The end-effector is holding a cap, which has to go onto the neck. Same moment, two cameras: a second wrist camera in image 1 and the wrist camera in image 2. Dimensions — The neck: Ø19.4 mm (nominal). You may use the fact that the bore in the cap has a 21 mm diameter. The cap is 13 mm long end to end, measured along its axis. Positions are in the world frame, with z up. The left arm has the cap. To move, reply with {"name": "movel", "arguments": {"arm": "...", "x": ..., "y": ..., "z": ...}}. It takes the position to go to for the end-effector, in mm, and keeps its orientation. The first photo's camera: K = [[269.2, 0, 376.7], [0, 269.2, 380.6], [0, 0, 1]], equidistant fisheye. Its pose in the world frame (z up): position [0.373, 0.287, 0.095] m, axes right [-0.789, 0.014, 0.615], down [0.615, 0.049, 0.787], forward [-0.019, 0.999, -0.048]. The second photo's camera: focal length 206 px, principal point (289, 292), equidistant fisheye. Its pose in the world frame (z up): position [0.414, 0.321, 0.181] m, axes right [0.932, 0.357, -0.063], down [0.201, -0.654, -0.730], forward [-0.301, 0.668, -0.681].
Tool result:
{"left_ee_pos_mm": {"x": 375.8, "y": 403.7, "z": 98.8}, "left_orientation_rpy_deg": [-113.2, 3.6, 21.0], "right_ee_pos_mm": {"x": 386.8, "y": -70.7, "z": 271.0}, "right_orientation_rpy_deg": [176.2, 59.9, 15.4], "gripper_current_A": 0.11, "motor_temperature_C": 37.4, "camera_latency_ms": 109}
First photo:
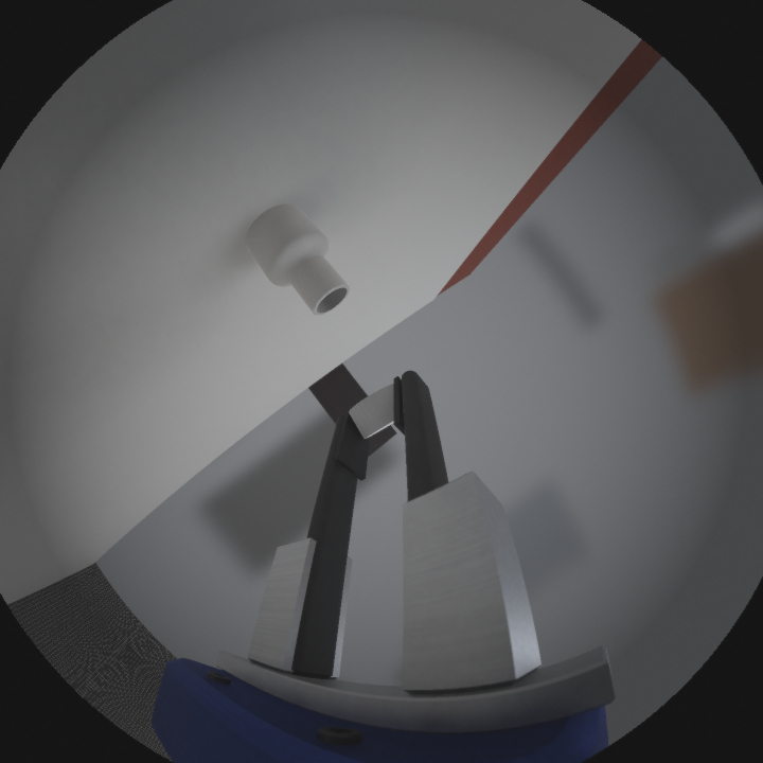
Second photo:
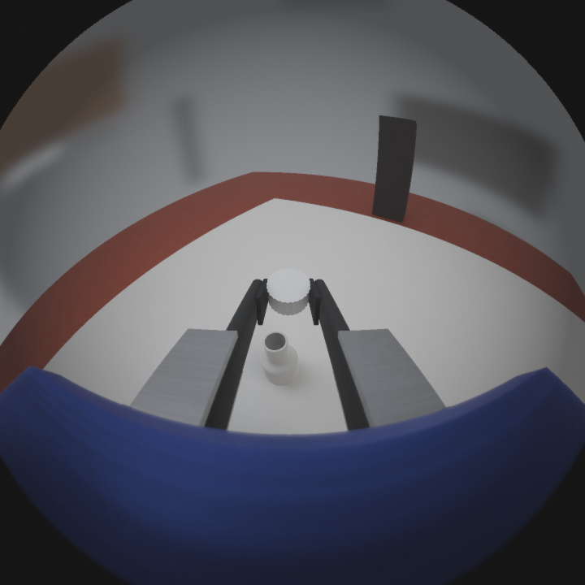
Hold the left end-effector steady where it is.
{"name": "movel", "arguments": {"arm": "left", "x": 375.8, "y": 403.7, "z": 98.8}}

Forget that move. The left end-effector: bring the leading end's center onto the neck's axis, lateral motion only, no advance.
{"name": "movel", "arguments": {"arm": "left", "x": 364.5, "y": 397.2, "z": 98.8}}
